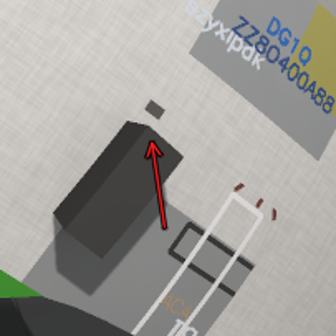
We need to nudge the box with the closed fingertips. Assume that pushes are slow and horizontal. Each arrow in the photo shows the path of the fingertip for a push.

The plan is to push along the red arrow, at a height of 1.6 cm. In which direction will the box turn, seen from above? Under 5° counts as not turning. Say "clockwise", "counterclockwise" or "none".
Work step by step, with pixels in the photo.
The push goes from (164, 227) to (152, 142).
In the photo, it goes mostly up.
The center of mass is at (116, 186).
The push's line passes right of the center of mass.
Pushing up, right of the center of mass, turns it counterclockwise.
Answer: counterclockwise
